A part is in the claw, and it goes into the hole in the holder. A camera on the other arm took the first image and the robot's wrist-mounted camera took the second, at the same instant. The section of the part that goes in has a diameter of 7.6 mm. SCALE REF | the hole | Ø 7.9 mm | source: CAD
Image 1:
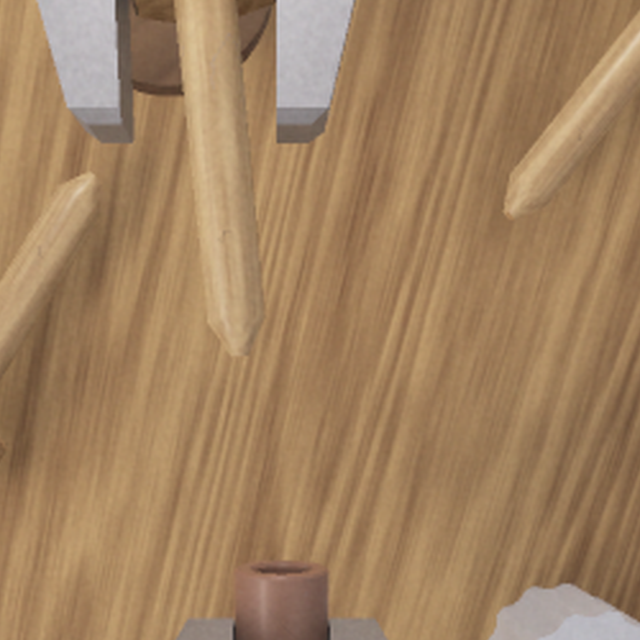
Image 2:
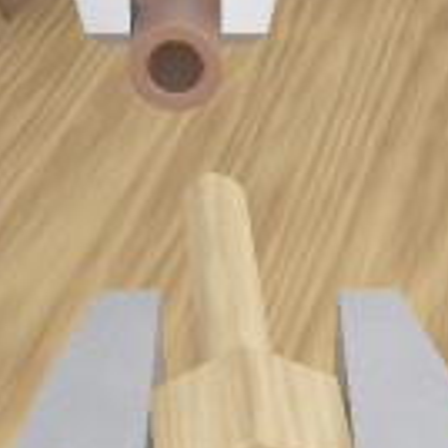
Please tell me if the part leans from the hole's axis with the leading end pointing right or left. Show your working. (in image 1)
Leading end at [240, 356]
30 mm back along its center line: [215, 106]
If it were straight, that would be at [237, 98]
The difference has a component of 22.5 px left
At about 8.06 px/mm, that's 22.5 / 8.06 = 2.8 mm
Its rear end leans asin(2.8 / 30) = 5° that way, so its leading end points right
Answer: right
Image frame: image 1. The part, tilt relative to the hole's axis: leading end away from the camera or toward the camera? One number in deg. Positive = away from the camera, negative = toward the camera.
-5
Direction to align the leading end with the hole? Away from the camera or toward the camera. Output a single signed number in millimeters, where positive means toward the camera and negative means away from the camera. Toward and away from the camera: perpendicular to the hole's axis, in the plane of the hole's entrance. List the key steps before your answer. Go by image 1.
Image 1: leading end at [240, 356], hole at [281, 568]
Image 2: leading end at [210, 179], hole at [175, 69]
Let g be the gap along the axis, d the offset away from image 1's camera, and s the offset to the right in image 1
s ≈ -5.4 mm
In image 1 it looks 27.7 mm out along the axis: 0.98 g + 0.18 d = 27.7
In image 2 it looks 12.8 mm out along the axis: 0.42 g + 0.9 d + 0.14 s = 12.8
Solving: g = 27.9 mm, d = 2.0 mm
Answer: +2.0
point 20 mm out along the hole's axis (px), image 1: [281, 418]
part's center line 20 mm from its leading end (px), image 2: [224, 279]
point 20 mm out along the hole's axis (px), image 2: [168, 135]
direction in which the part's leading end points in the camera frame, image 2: [-0.12, -0.69, 0.72]
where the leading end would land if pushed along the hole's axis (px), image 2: [214, 83]
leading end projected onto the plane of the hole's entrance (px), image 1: [242, 565]
